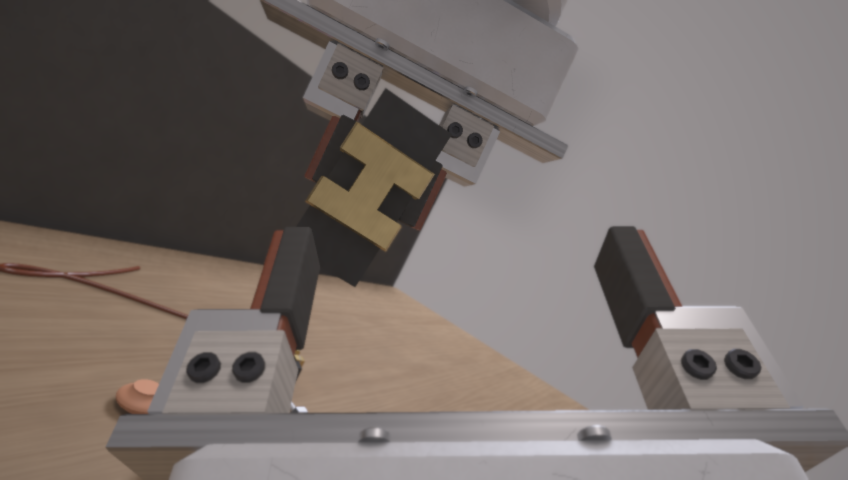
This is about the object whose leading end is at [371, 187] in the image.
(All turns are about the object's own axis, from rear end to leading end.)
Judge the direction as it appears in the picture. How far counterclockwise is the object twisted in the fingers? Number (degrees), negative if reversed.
-7.6
